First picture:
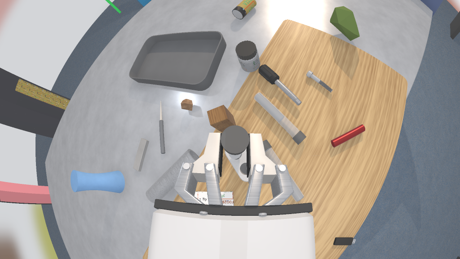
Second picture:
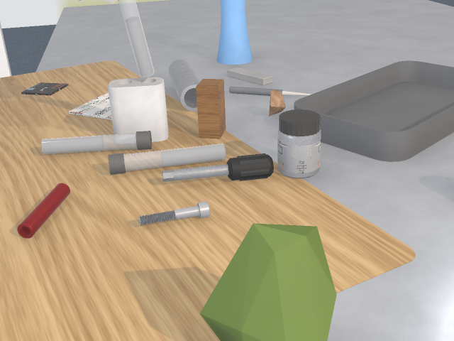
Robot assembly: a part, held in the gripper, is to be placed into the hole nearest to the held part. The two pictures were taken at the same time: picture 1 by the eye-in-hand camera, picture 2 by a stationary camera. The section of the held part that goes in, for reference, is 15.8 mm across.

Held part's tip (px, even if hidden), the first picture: (234, 153)
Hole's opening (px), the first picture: (236, 153)
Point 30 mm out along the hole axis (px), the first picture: (229, 151)
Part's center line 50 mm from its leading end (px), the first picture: (234, 149)
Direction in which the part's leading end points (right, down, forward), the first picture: [0.03, 0.22, 0.97]
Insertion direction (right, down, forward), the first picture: [0.27, 0.21, 0.94]
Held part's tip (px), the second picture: (147, 74)
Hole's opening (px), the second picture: (148, 80)
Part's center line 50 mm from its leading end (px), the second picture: (135, 29)
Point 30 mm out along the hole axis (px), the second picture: (145, 52)
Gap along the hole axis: 7 mm
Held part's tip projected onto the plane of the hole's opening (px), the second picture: (148, 80)
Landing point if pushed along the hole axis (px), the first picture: (236, 153)
